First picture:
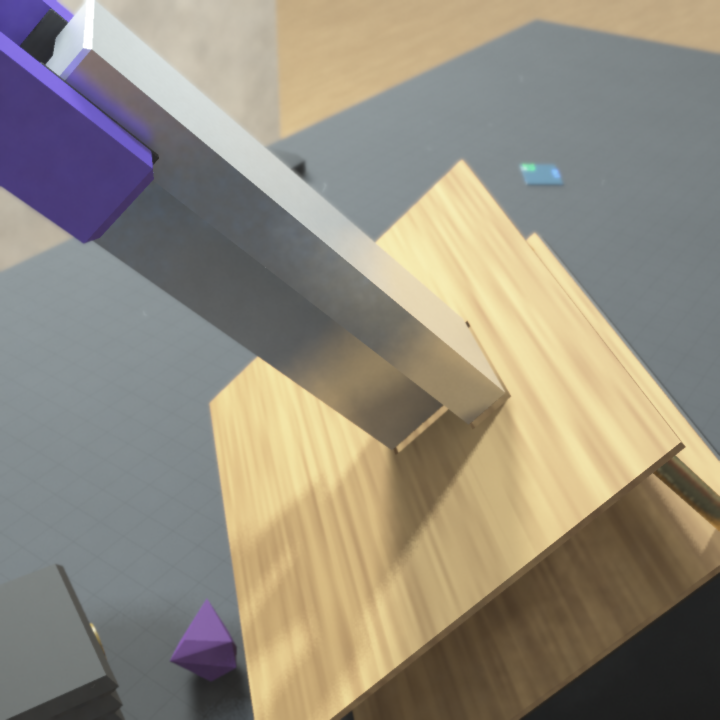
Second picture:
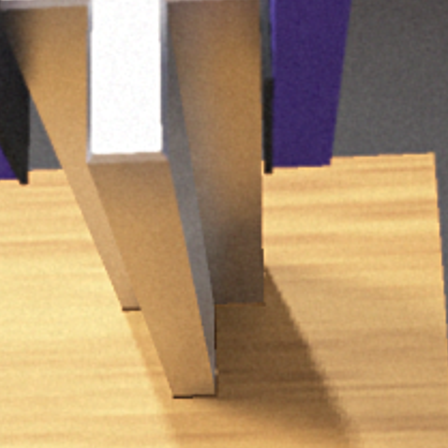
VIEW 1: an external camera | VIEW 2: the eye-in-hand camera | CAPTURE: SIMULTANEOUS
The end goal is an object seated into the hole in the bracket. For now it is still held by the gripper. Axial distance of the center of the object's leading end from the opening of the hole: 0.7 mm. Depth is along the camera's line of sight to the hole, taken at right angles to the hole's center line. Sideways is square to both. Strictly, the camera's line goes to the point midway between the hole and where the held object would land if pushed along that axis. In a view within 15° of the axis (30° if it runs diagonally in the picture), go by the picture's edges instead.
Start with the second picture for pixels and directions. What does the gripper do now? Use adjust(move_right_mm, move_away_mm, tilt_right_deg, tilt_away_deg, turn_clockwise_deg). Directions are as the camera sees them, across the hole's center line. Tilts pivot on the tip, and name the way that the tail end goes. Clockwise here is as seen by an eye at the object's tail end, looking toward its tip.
adjust(0.0, 0.0, 0, 0, 0)
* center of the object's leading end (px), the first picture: (436,398)
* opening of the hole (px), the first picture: (438,400)
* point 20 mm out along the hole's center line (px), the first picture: (377,352)
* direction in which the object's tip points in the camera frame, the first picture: [0.67, 0.51, 0.53]
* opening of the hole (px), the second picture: (193,327)
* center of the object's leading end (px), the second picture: (193,326)
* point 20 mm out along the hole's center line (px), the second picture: (185,294)
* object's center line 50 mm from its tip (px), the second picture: (170,227)
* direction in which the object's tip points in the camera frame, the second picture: [0.05, 0.22, 0.98]
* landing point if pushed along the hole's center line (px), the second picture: (193,327)
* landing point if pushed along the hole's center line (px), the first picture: (438,400)
